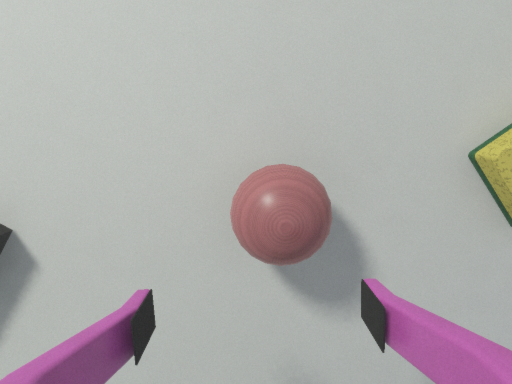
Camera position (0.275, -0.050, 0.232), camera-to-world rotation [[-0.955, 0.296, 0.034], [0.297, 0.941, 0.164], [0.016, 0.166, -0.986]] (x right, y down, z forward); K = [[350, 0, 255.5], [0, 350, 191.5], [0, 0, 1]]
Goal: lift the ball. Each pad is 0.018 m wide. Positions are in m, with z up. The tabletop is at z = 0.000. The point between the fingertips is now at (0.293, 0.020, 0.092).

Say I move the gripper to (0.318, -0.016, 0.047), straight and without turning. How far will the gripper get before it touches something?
About 0.046 m

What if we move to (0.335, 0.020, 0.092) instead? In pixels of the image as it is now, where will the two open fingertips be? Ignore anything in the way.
(62, 334) and (268, 324)
